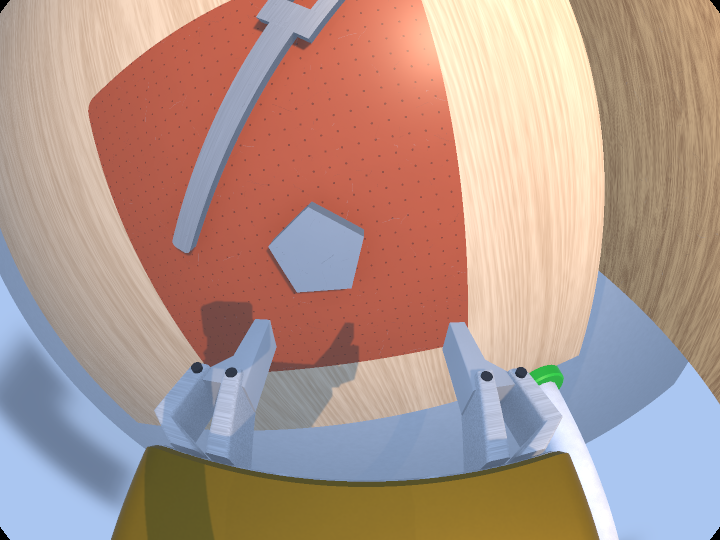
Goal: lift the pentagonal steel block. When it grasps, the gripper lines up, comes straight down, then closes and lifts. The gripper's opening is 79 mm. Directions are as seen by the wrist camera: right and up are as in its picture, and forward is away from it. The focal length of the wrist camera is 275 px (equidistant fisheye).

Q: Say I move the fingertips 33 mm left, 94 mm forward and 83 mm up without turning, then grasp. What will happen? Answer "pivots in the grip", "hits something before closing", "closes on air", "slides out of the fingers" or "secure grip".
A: slides out of the fingers
